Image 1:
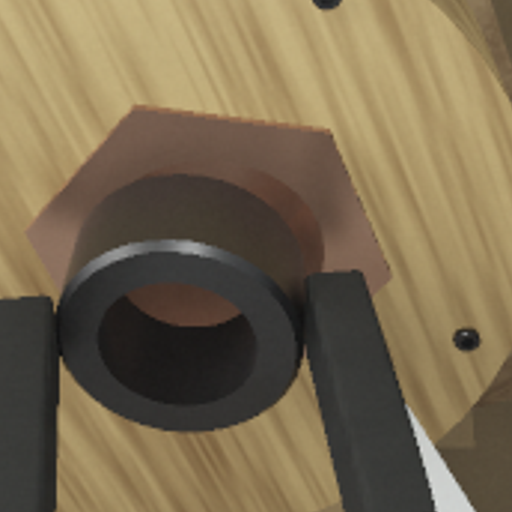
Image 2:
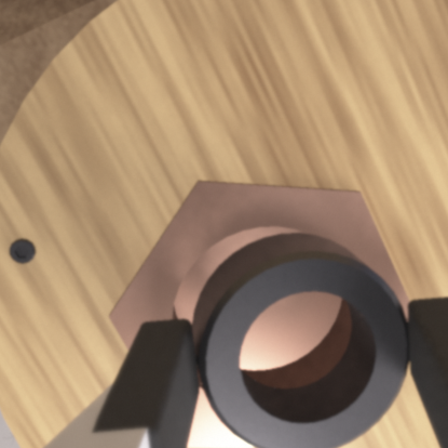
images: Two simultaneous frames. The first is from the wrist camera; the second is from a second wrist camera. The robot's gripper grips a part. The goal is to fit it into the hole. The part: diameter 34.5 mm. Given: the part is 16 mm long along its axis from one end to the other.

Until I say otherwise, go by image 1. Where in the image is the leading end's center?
[188, 270]
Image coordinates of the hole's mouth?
[209, 255]
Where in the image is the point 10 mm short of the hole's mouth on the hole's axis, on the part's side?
[207, 301]
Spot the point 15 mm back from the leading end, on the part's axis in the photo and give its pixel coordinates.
[177, 343]
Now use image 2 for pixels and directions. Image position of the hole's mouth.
[270, 322]
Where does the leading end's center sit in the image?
[290, 329]
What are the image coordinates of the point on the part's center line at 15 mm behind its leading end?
[308, 358]
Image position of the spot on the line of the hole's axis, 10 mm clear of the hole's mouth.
[277, 340]
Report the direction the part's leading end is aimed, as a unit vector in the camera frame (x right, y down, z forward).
[-0.24, -0.26, 0.94]
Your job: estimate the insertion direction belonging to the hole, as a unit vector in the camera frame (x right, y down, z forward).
[-0.18, -0.27, 0.95]
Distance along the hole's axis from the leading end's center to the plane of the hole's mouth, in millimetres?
3.8 mm
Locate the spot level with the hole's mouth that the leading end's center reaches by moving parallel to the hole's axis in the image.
[288, 323]
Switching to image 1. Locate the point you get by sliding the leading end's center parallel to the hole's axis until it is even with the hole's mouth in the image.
[188, 253]
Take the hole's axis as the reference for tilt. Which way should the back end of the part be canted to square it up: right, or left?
It should be canted right.
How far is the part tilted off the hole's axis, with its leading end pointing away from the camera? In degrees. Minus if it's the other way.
0
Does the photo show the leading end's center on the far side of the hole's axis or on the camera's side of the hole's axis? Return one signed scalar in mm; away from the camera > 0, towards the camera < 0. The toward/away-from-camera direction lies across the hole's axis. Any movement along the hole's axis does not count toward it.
-0.3
